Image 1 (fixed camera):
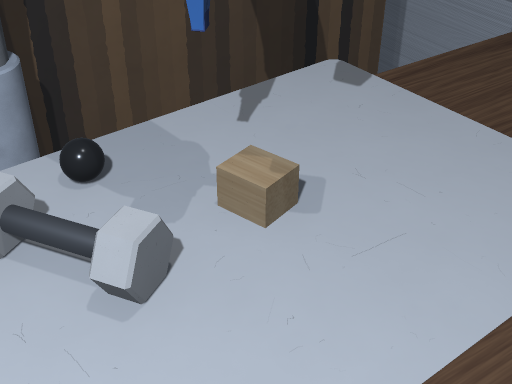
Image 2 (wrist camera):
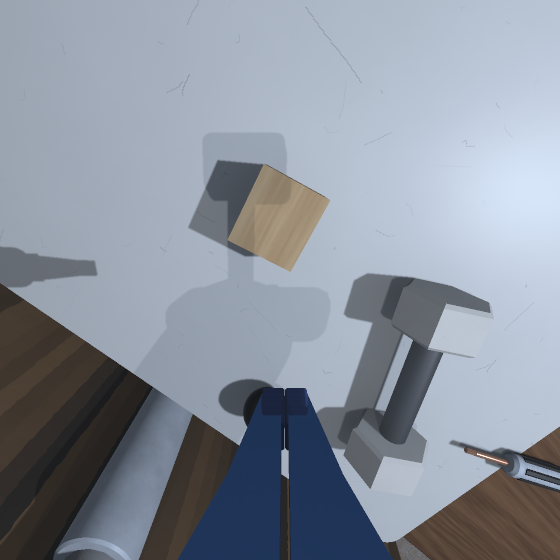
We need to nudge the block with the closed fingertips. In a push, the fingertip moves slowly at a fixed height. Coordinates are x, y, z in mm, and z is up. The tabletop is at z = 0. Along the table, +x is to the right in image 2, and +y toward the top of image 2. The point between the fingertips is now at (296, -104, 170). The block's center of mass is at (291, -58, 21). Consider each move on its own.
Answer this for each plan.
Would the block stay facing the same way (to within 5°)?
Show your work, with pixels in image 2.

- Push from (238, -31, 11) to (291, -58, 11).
Center of mass: (278, 216)
Path: (207, 178) to (278, 214)
The line of the push goes through the center of mass.
That leaves almost no lever to turn it.
Answer: Yes

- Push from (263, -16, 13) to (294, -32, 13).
Center of mass: (278, 216)
Path: (239, 156) to (281, 180)
Looking along the push, its line passes 23 mm left of the center of mass.
Pushing on the left turns it clockwise.
Answer: No

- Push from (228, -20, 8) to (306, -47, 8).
Center of mass: (278, 216)
Path: (193, 162) to (297, 199)
Looking along the push, its line passes 15 mm left of the center of mass.
Pushing on the left turns it clockwise.
Answer: No
